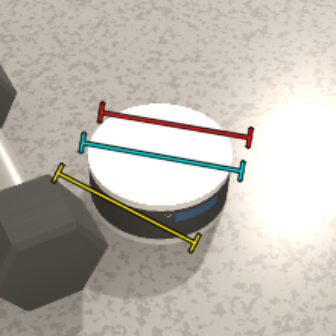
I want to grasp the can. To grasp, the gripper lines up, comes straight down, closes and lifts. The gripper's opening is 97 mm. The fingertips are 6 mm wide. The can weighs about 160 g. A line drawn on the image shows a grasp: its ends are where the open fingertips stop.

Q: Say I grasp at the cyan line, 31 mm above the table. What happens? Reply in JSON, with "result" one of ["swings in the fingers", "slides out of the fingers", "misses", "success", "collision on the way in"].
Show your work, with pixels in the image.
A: Open fingertips: [82, 142] and [241, 171]
Way in: clear.
The fingers overlap it by 4 mm from their tips.
Width at the pads: 84 mm
Once gripped, the pads press on it head-on.
Weight: about 160 g
Center of mass: [159, 171], 3 mm horizontally from the middle of where it's gripped
The pads can hold that.
Answer: {"result": "success"}
